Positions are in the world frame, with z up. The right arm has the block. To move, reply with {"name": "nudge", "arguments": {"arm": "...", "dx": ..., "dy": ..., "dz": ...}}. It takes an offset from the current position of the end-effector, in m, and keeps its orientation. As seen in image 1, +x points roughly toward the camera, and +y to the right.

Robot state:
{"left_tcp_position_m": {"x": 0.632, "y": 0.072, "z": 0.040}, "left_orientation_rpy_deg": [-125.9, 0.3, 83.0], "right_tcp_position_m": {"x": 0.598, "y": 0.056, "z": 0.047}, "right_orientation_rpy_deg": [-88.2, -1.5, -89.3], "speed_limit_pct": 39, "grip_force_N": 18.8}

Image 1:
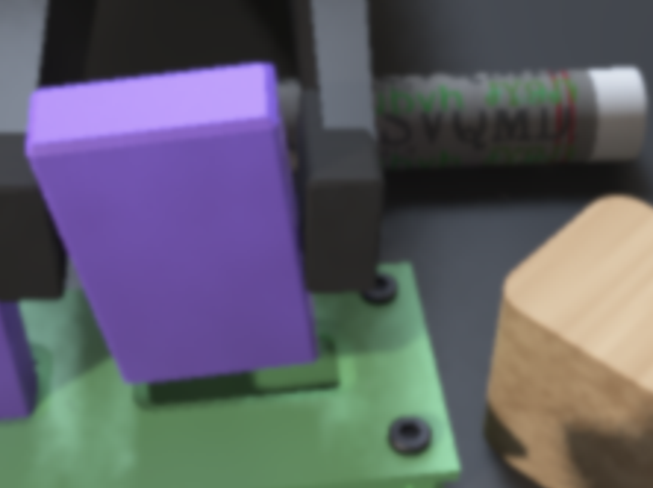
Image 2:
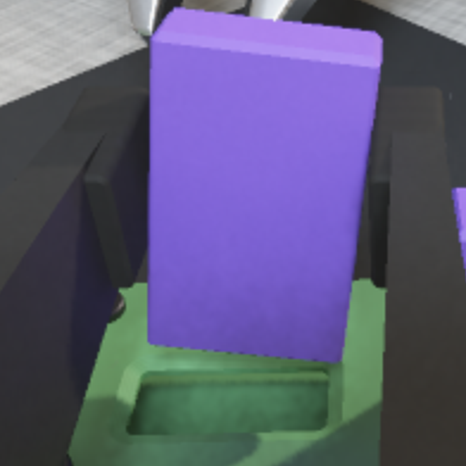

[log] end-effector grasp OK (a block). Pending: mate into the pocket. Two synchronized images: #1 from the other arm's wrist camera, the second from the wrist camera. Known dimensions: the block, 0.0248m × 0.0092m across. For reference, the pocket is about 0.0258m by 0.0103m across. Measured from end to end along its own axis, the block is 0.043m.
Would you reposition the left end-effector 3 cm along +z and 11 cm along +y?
{"name": "nudge", "arguments": {"arm": "left", "dx": 0.000, "dy": 0.110, "dz": 0.030}}

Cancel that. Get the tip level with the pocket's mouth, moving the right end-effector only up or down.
{"name": "nudge", "arguments": {"arm": "right", "dx": 0.000, "dy": 0.000, "dz": -0.007}}

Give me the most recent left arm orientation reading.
[-125.9, 0.3, 83.0]
